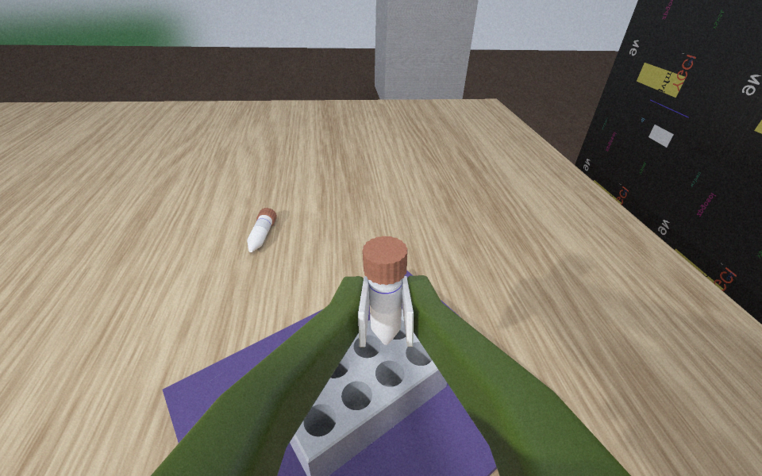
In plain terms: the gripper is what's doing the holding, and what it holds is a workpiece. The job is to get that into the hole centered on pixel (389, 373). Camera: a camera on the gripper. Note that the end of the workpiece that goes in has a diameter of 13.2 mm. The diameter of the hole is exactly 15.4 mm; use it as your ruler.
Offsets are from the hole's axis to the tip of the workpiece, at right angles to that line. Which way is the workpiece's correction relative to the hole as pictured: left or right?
Right
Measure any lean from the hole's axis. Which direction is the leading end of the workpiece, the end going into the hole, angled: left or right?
right
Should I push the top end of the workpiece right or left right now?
Right
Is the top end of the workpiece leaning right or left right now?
Left
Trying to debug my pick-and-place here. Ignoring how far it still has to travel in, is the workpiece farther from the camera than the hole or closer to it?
Closer
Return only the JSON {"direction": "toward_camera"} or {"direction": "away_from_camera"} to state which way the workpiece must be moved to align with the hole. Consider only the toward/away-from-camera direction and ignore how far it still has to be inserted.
{"direction": "away_from_camera"}
